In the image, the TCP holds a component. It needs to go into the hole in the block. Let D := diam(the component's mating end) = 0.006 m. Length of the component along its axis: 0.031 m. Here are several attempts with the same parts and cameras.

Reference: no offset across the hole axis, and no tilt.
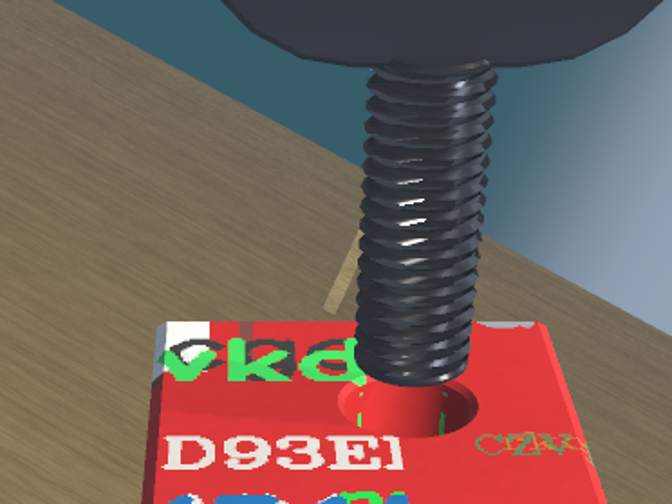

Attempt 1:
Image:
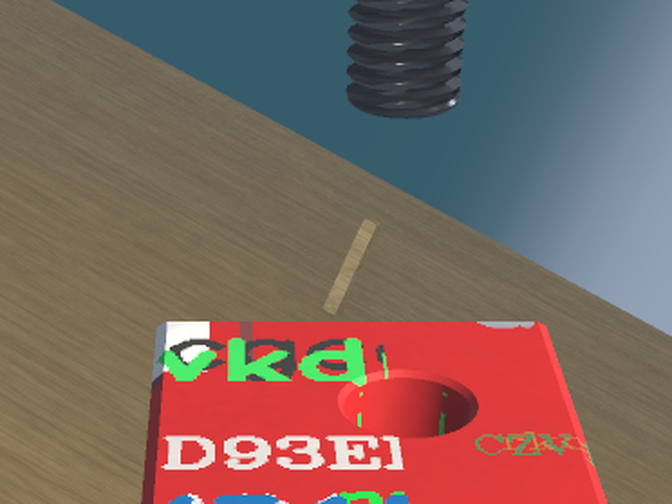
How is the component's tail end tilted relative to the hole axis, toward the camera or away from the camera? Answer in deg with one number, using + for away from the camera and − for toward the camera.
1

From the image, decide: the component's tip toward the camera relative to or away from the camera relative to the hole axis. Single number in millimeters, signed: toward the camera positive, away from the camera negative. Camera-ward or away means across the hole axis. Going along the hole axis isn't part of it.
-8.7

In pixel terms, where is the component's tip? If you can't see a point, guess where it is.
[402, 101]

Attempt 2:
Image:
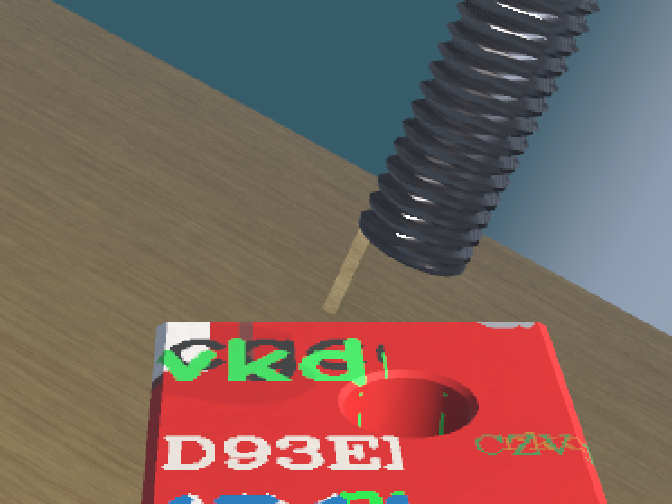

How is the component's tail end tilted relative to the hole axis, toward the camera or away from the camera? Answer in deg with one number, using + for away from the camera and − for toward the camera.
4

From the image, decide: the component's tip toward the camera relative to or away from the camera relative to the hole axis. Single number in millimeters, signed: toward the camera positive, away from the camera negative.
-1.2

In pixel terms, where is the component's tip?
[410, 247]

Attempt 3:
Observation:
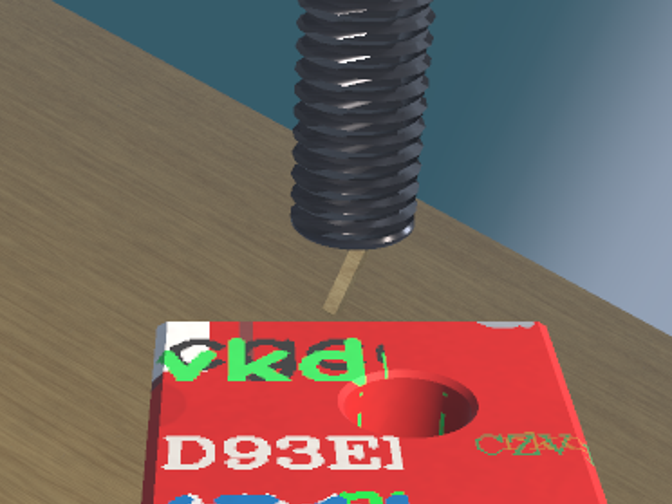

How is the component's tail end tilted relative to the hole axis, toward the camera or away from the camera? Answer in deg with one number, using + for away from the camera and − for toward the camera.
-1

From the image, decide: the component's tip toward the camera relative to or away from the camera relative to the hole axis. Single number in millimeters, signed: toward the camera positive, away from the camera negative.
2.3

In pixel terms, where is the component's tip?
[352, 225]

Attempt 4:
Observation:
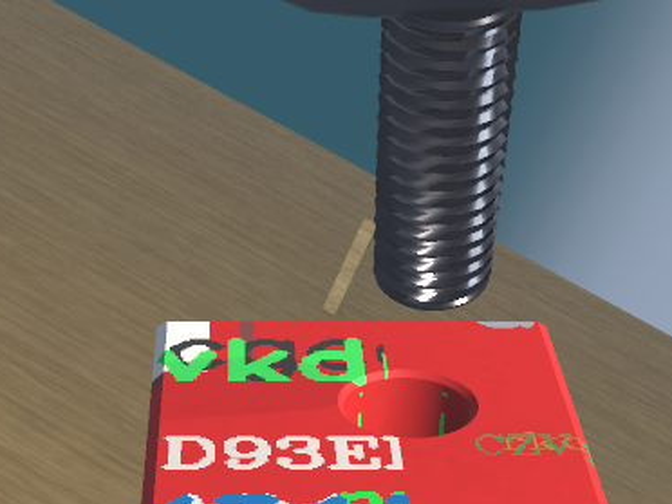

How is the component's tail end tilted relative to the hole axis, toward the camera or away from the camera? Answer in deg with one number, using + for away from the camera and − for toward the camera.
-17

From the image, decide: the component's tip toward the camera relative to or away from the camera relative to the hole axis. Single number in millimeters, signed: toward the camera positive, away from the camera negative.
-1.1

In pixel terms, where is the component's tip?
[431, 273]

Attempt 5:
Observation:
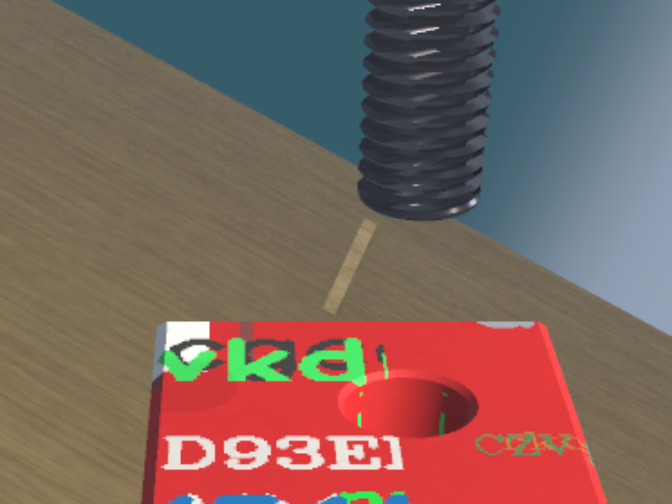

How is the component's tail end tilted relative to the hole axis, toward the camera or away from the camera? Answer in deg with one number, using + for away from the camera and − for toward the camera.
0

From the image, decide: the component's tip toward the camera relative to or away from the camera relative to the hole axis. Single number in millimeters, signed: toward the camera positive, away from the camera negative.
0.2

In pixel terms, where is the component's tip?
[418, 198]

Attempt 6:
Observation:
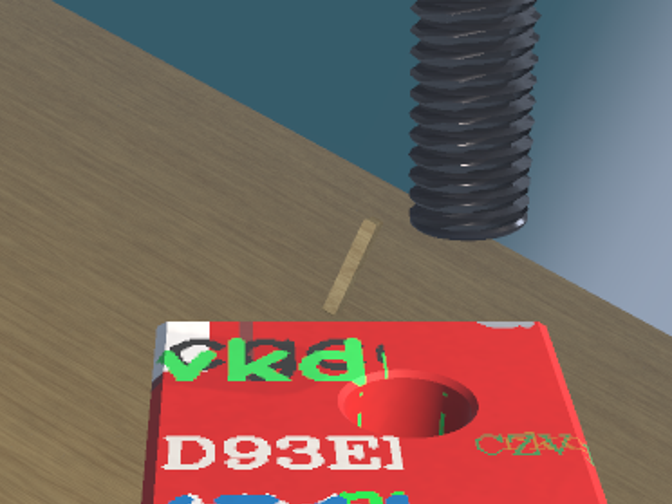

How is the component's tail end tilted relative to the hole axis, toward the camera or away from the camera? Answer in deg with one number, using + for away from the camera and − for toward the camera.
4

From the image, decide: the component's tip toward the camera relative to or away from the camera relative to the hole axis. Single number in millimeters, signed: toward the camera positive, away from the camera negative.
-2.4

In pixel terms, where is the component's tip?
[468, 221]

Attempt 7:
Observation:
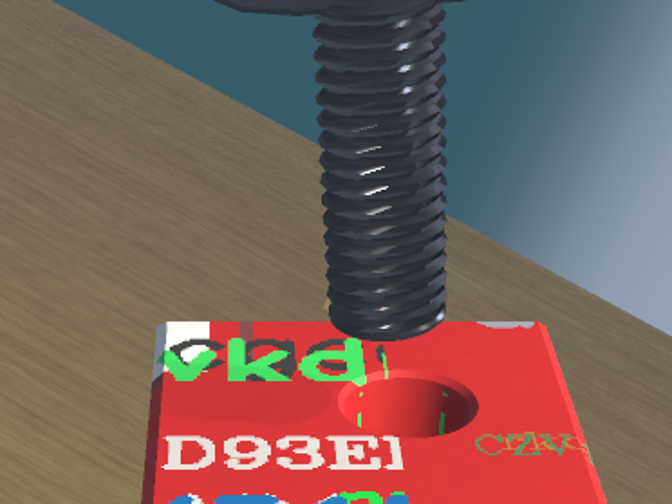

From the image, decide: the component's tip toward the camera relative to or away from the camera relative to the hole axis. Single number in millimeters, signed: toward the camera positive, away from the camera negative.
0.4

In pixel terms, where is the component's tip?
[387, 316]
